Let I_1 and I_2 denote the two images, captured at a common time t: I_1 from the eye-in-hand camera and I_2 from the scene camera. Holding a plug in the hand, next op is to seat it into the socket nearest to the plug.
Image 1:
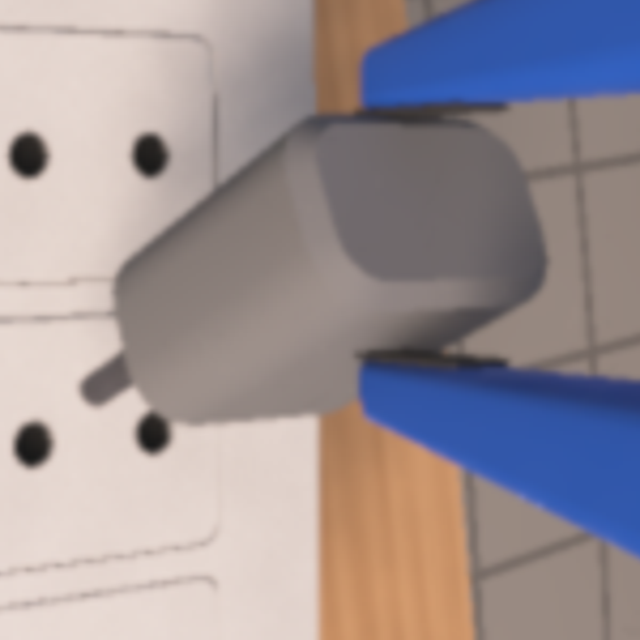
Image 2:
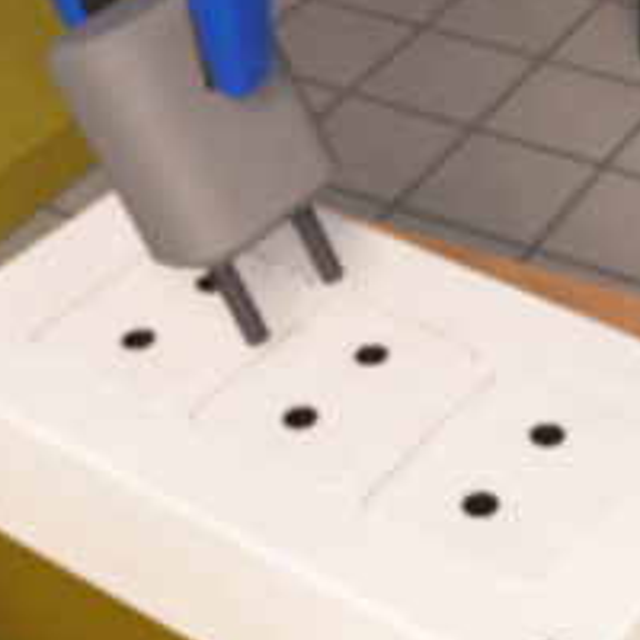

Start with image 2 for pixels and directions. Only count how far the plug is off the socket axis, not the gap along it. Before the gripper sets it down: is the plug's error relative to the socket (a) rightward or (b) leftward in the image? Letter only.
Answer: b

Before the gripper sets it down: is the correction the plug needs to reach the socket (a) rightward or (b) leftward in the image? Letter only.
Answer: a

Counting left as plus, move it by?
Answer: -4.5 mm

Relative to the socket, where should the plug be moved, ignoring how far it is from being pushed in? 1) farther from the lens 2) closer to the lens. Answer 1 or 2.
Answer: 2

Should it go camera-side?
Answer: Yes.

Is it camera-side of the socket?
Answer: No.

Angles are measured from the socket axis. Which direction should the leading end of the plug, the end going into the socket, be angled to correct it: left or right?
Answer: left

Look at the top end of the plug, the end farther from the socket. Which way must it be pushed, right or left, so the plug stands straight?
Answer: Right

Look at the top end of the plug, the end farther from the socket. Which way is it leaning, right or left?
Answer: Left

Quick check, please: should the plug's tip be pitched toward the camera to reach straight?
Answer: No
